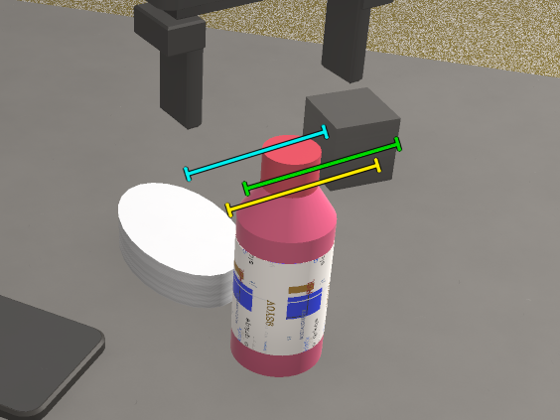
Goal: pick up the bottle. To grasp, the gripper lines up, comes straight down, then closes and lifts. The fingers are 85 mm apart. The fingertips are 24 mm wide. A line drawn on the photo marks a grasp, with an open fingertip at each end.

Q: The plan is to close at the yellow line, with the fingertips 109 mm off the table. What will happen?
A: It's held firmly, and lifts cleanly.
